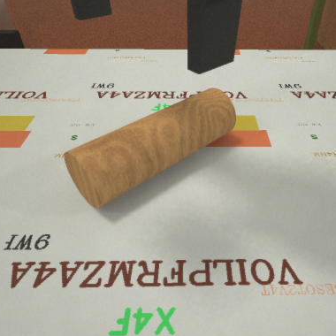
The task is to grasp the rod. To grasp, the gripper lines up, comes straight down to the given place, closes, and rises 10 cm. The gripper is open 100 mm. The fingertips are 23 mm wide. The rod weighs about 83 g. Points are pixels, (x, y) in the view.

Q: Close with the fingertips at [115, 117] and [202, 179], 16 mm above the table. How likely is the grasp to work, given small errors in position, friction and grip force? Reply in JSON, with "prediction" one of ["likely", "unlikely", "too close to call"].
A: {"prediction": "likely"}
